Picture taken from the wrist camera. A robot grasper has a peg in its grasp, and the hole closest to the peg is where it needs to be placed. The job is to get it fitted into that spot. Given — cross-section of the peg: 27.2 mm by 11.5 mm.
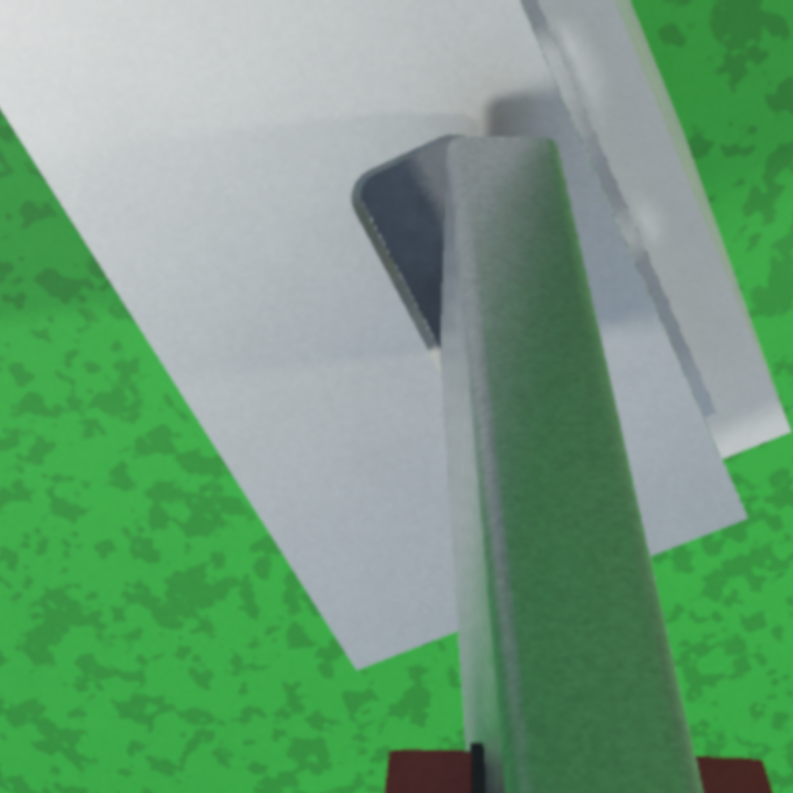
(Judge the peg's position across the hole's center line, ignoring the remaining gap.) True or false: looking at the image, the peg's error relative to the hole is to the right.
True

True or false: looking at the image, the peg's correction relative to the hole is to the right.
False

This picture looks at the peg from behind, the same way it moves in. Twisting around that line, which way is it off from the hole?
Clockwise.

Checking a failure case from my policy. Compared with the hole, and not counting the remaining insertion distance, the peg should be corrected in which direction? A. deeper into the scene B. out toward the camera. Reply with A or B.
A

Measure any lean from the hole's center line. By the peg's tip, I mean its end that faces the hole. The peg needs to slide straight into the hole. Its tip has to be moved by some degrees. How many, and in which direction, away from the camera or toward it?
1.8 degrees, away from the camera.
